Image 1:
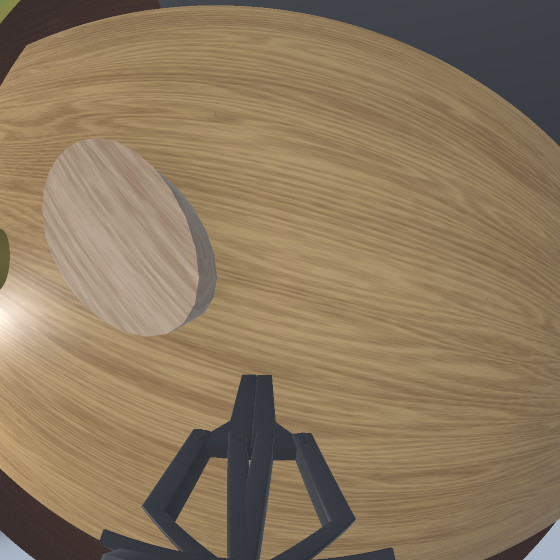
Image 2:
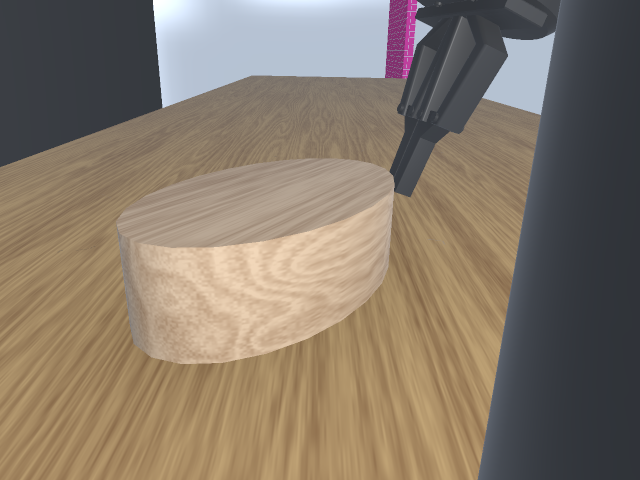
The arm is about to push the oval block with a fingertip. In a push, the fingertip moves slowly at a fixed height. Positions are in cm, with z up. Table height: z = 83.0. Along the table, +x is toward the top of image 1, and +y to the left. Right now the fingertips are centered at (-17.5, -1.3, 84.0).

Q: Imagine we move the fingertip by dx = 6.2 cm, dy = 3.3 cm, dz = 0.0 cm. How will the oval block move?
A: It slides, and turns counterclockwise by about 10° (seen from above).
